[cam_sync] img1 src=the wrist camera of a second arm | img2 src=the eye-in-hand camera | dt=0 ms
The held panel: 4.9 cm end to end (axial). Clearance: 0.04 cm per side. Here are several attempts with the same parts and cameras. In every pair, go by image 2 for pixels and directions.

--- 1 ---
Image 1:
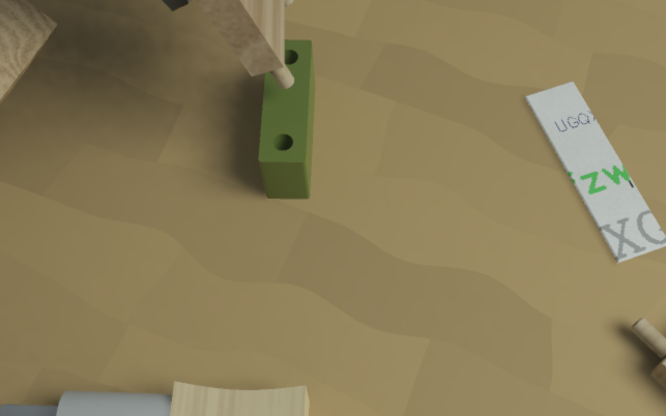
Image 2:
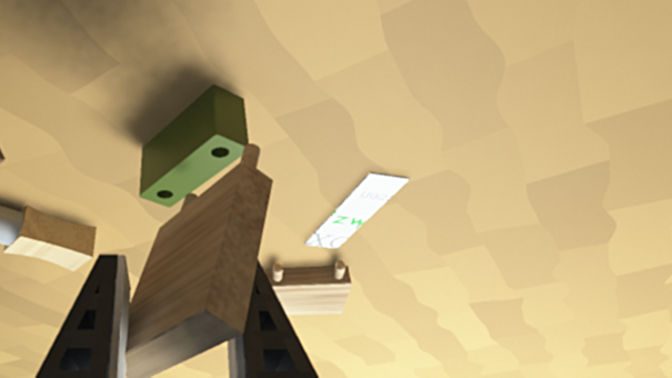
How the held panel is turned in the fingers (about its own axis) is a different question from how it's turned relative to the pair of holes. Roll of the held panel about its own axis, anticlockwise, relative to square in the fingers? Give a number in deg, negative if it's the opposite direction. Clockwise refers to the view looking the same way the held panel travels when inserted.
-33
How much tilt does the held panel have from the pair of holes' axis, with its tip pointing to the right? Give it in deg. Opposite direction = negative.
15
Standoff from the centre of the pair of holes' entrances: 6 mm

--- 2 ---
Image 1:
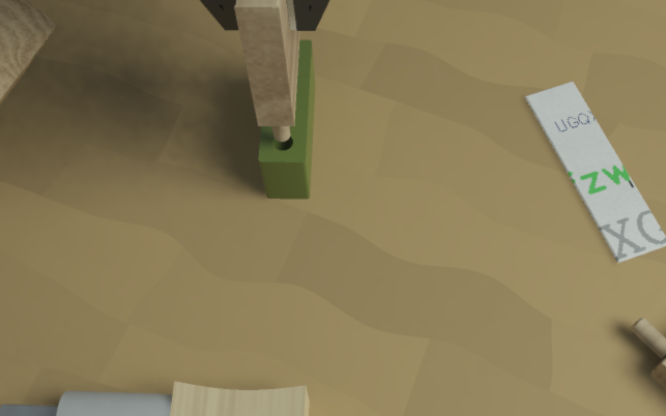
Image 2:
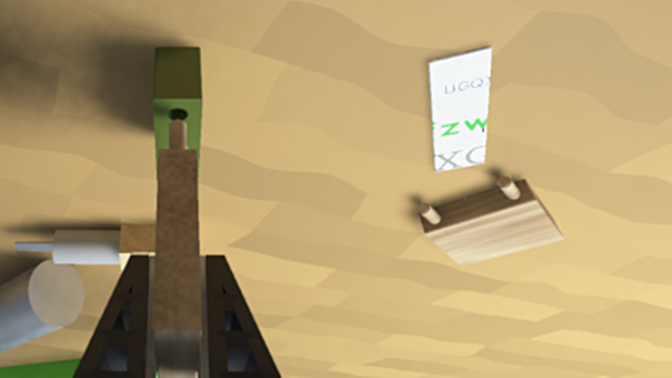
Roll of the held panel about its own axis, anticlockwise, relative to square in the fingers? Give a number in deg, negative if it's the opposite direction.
0
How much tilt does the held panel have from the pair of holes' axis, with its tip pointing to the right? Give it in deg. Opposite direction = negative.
0
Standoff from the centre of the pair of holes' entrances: 3 mm
